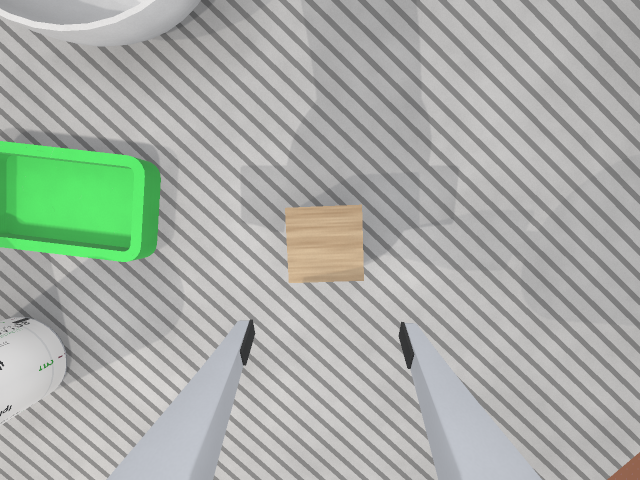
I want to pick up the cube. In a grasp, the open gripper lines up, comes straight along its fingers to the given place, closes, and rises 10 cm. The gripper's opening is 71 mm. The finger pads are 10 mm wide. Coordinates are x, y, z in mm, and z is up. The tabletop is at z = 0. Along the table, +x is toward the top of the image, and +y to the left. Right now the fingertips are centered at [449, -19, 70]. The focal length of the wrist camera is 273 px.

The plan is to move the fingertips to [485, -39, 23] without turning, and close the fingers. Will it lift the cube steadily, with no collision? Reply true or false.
false

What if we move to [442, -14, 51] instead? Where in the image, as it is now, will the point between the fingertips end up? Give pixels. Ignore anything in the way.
[317, 325]

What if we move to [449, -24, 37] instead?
[335, 305]
